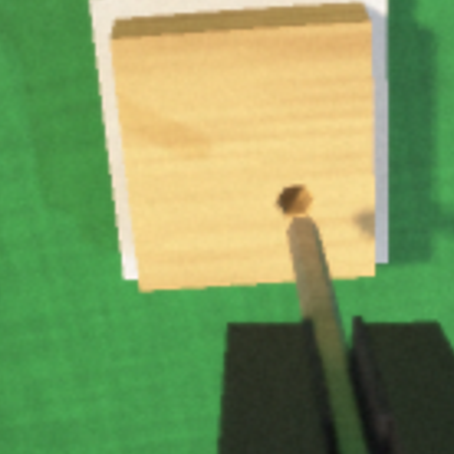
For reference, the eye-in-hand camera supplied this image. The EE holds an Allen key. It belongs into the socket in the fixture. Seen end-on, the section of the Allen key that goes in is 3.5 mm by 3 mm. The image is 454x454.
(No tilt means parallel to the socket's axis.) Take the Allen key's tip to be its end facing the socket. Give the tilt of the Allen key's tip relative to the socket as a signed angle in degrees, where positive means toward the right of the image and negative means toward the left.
-2°

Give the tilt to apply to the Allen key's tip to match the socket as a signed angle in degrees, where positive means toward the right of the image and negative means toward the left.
+2°

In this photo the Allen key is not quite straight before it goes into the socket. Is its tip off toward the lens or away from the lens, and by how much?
Away from the lens, 7°

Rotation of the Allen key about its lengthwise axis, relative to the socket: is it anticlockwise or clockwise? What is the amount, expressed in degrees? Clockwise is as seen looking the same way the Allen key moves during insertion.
Can't tell exactly from this view: probably between 17 degrees clockwise and 12 degrees anticlockwise. A closer look or another angle would help.

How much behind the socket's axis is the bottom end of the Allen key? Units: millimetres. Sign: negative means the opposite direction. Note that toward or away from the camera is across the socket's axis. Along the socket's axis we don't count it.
-2.7

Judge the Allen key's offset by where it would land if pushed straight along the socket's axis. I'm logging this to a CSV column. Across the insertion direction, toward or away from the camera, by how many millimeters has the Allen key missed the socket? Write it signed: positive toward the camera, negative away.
2.7

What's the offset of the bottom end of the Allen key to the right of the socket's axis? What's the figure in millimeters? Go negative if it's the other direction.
0.4
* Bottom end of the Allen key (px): [302, 229]
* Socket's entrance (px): [294, 202]
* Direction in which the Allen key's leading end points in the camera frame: [0.00, -0.37, 0.93]
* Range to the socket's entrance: 13.8 cm
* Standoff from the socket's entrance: 11.8 mm
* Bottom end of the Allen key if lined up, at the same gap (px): [301, 251]
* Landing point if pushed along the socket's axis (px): [295, 181]
